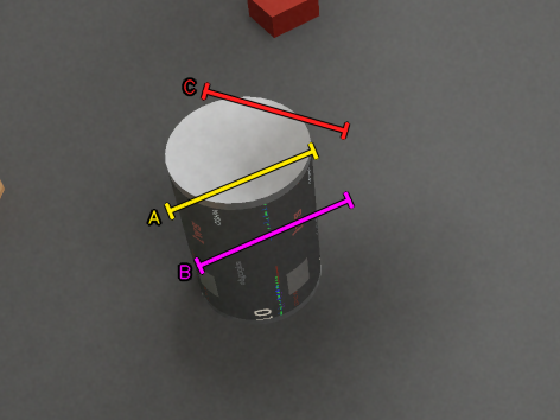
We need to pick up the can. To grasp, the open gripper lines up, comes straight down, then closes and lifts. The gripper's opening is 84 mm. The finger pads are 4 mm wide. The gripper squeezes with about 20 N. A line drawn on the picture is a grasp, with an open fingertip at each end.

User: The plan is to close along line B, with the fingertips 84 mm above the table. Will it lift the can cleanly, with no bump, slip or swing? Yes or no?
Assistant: No
